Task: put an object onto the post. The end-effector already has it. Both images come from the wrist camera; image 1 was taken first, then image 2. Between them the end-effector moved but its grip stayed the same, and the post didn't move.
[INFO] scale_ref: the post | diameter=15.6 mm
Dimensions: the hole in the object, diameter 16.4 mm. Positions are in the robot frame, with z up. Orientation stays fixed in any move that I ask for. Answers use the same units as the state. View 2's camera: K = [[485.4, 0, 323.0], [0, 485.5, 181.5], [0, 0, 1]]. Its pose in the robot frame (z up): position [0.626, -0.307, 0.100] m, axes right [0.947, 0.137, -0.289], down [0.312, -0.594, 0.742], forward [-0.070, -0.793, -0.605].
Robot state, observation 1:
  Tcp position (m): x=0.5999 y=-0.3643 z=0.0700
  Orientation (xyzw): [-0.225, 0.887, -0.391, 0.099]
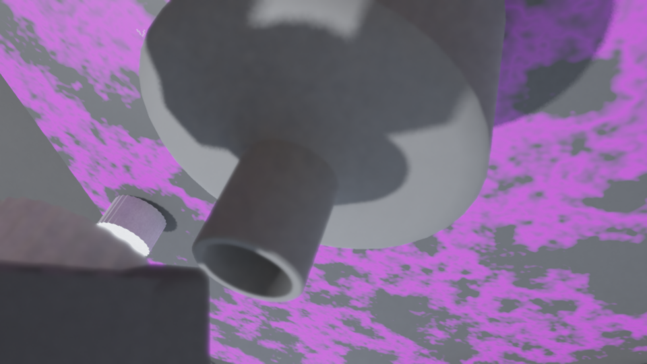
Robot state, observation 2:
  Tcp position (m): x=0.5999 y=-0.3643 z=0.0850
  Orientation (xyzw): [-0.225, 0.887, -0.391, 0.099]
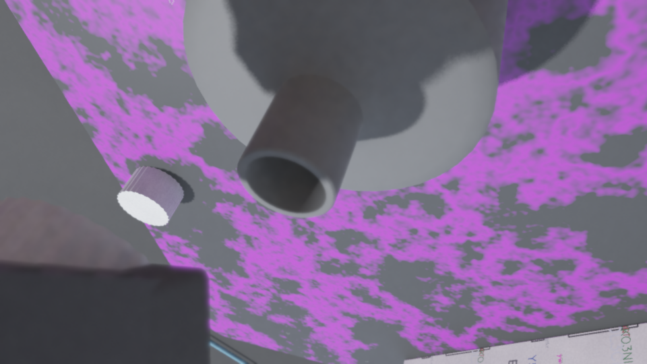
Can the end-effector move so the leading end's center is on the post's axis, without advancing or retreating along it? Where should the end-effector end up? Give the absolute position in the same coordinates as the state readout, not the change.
x=0.6176 y=-0.3685 z=0.0850
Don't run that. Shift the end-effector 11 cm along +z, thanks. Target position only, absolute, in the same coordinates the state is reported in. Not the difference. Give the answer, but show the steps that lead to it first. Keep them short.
Now at x=0.5999 y=-0.3643 z=0.0850
Move by x=0.0000 y=0.0000 z=0.1100
x: 0.5999 + 0.0000 = 0.5999
y: -0.3643 + 0.0000 = -0.3643
z: 0.0850 + 0.1100 = 0.1950
=> x=0.5999 y=-0.3643 z=0.1950
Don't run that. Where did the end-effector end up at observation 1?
x=0.5999 y=-0.3643 z=0.0700
